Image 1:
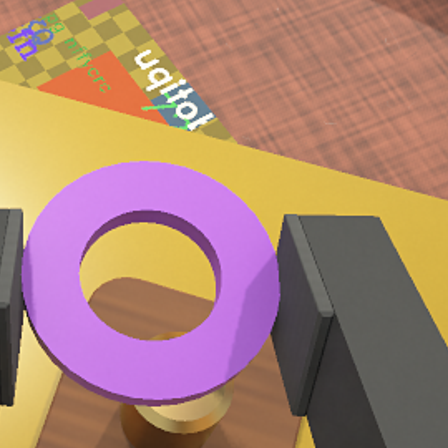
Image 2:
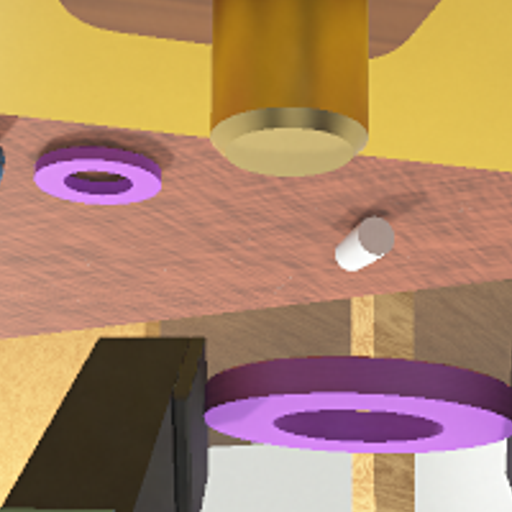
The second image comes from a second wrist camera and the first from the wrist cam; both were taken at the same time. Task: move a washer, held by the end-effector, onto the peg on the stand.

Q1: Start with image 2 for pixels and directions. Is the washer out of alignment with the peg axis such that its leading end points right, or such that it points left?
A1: right
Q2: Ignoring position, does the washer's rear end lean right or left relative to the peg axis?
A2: left
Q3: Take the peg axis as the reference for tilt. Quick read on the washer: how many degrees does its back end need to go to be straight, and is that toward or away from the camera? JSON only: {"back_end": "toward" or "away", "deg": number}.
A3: {"back_end": "away", "deg": 2}
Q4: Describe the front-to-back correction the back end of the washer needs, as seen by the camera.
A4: Leaning away from the camera
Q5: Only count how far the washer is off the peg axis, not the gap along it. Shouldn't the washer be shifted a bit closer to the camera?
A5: Yes
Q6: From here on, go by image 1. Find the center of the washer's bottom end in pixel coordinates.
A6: [146, 284]
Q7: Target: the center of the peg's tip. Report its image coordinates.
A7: [181, 378]
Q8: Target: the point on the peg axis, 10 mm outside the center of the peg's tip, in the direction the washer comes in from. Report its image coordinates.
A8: [188, 362]
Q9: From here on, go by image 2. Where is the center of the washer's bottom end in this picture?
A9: [359, 393]
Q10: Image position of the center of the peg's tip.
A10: [289, 153]
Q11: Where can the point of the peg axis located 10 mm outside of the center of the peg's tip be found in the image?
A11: [288, 225]
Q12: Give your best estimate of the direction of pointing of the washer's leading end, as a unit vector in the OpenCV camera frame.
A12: [0.05, -0.98, 0.20]
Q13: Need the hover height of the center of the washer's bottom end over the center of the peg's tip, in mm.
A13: 31 mm
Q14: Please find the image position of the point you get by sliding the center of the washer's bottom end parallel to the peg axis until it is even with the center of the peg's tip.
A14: [358, 169]
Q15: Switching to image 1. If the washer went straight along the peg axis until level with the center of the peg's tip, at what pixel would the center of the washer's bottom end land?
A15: [133, 348]
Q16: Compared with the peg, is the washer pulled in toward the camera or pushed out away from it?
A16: Pushed out
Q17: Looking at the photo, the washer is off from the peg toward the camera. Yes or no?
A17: No
